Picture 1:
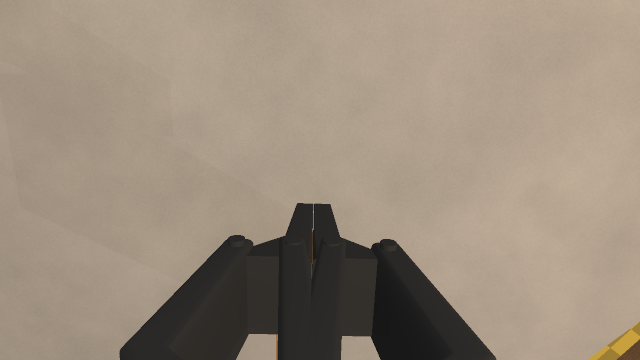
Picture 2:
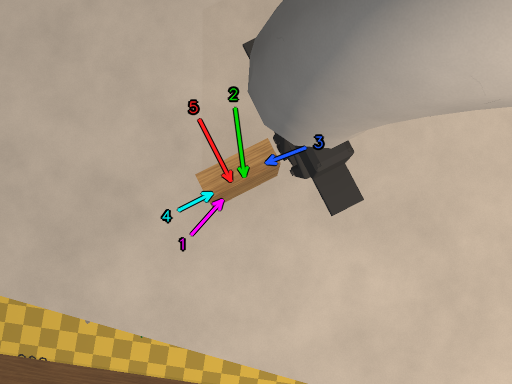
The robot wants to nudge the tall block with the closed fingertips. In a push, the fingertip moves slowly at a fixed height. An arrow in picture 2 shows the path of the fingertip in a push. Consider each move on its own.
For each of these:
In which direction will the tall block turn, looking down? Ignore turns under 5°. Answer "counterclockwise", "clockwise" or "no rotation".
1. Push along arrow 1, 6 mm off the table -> no rotation
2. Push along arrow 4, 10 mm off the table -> no rotation
